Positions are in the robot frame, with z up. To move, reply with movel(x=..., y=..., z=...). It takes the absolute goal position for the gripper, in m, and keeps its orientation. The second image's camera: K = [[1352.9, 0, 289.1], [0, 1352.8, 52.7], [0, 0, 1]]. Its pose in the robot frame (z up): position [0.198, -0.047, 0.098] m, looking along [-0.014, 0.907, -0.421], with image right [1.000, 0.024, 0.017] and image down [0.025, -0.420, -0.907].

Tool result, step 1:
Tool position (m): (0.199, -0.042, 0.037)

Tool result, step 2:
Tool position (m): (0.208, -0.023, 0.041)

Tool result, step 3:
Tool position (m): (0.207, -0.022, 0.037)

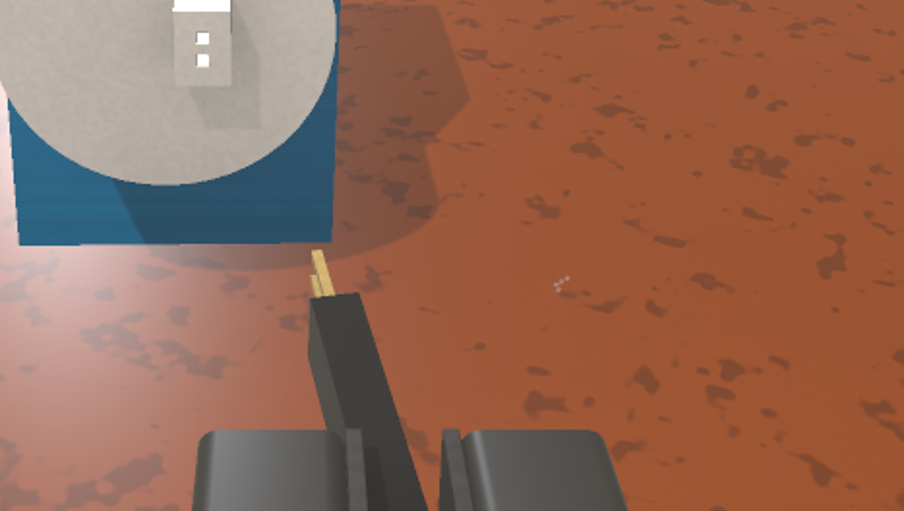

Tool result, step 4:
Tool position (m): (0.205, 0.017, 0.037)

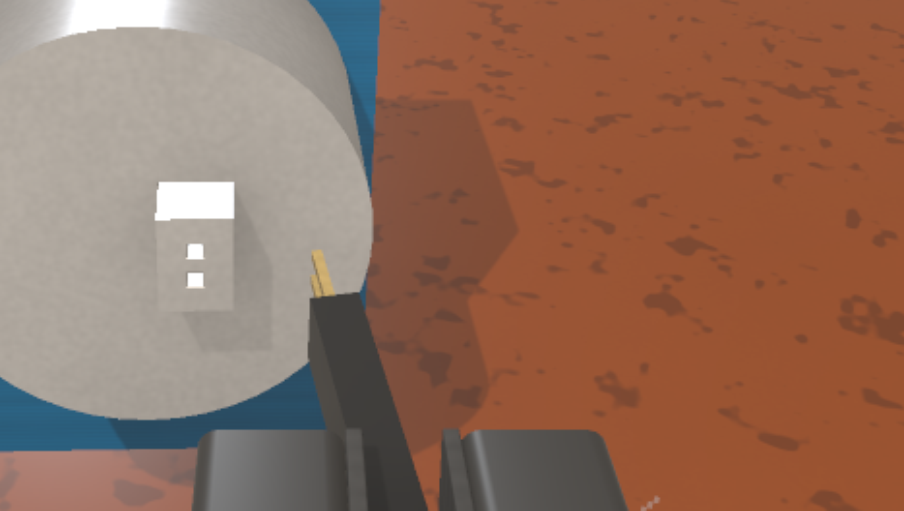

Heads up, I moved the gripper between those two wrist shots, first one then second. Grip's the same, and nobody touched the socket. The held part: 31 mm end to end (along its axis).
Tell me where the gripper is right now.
(0.205, 0.017, 0.037)
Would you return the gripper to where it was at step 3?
movel(x=0.207, y=-0.022, z=0.037)
